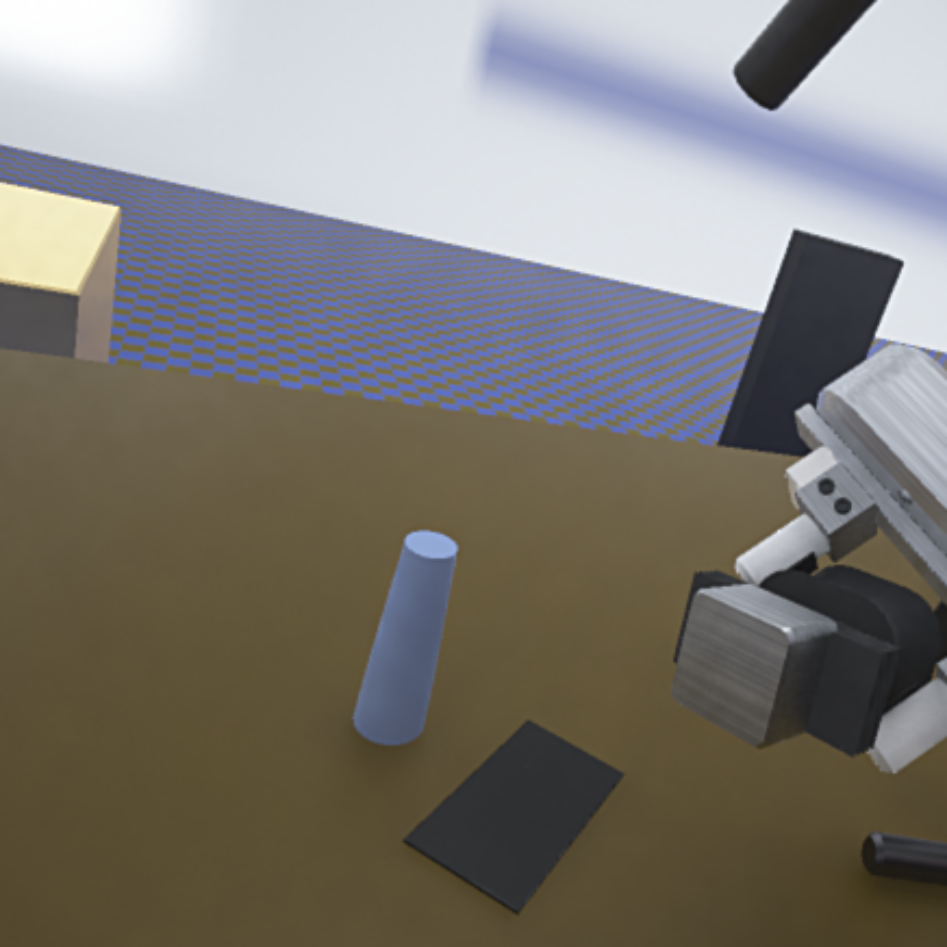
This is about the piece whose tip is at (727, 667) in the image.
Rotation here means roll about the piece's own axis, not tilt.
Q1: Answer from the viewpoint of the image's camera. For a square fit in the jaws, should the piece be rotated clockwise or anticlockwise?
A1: Clockwise
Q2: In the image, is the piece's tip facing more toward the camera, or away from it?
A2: Toward
